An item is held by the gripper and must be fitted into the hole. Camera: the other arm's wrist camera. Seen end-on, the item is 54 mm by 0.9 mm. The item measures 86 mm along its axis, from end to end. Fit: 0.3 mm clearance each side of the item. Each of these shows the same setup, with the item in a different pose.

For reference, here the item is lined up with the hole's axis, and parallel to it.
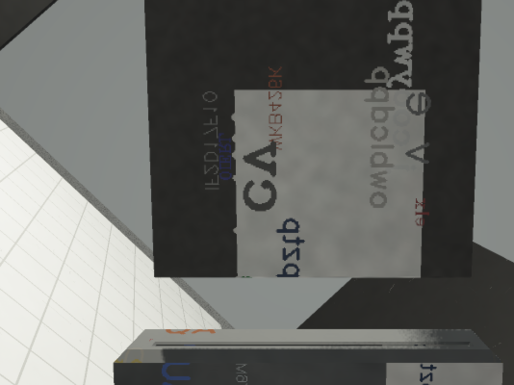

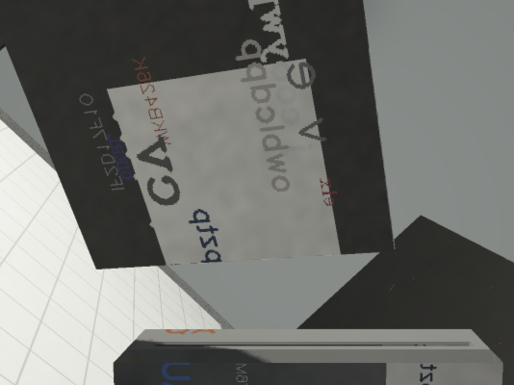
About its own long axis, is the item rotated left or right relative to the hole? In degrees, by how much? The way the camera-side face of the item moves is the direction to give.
Left, 13.0°
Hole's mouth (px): (312, 343)

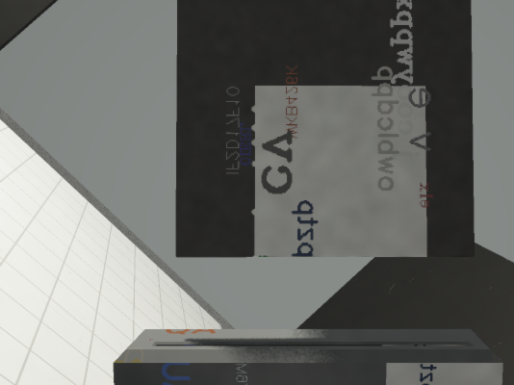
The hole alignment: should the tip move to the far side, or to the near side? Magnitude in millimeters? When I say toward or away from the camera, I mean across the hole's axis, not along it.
Near side, 6.1 mm
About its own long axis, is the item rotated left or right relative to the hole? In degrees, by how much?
Right, 1.1°
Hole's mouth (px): (312, 343)

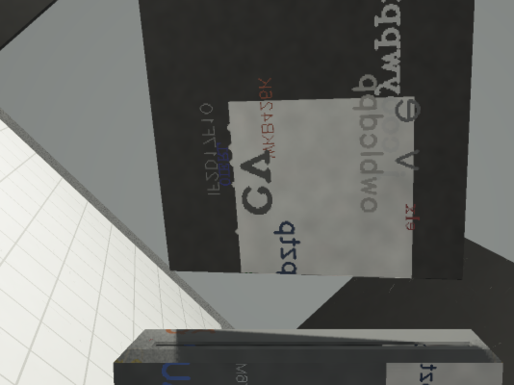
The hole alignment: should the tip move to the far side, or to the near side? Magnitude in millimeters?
Near side, 6.5 mm
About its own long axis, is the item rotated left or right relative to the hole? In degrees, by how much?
Left, 10.6°
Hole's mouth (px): (312, 343)

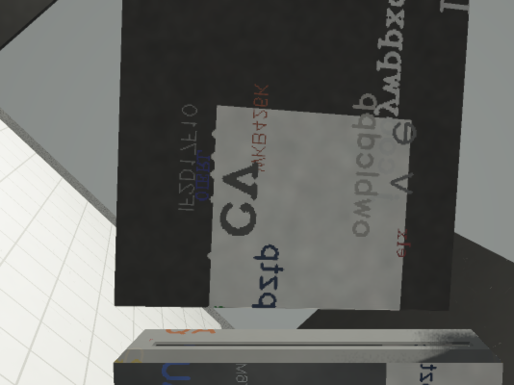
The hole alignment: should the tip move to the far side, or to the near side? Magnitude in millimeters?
Far side, 6.3 mm
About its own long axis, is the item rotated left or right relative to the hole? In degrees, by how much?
Right, 9.8°
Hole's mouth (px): (312, 343)

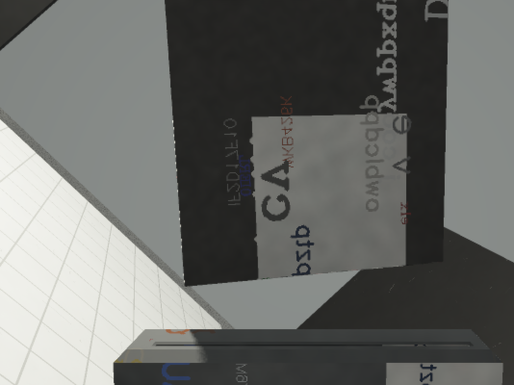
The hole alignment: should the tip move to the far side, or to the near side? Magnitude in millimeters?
Near side, 17.2 mm
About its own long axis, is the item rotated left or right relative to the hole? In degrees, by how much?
Right, 15.0°
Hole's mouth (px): (312, 343)

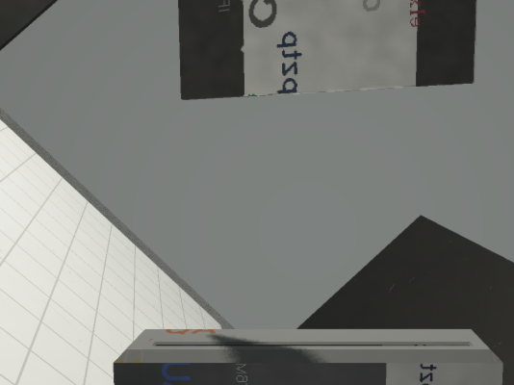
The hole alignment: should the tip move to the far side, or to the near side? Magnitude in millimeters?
Near side, 3.2 mm
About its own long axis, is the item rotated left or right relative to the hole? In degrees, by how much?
Left, 26.0°
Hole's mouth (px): (312, 343)
